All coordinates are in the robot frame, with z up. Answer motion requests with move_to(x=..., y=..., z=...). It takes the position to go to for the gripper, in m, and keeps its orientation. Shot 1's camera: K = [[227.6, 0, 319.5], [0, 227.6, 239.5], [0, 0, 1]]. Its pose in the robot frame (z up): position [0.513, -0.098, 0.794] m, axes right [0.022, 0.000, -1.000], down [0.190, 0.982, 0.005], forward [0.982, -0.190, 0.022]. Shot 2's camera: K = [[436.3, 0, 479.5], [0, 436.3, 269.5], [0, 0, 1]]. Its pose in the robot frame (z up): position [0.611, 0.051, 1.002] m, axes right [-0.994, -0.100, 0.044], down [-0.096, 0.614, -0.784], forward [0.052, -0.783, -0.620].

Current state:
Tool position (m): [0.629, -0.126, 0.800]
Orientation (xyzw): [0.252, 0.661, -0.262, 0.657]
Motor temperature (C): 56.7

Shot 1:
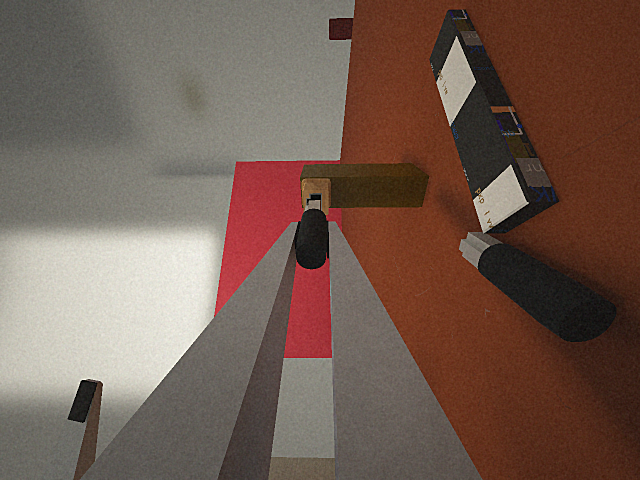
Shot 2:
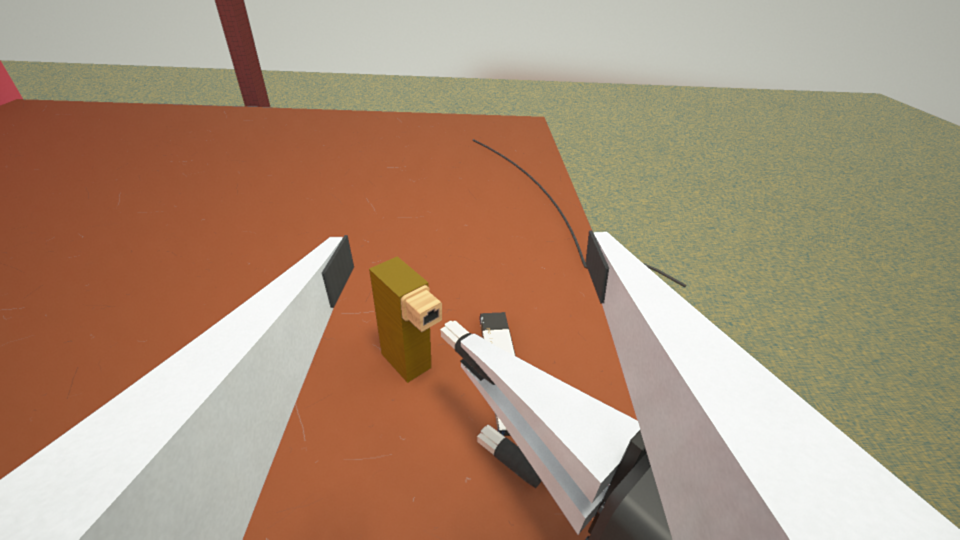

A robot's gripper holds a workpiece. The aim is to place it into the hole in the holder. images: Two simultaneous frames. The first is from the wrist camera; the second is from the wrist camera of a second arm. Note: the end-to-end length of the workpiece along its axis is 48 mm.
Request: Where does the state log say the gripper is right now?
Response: [0.629, -0.126, 0.800]
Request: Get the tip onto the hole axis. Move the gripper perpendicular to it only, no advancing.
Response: move_to(x=0.630, y=-0.125, z=0.800)
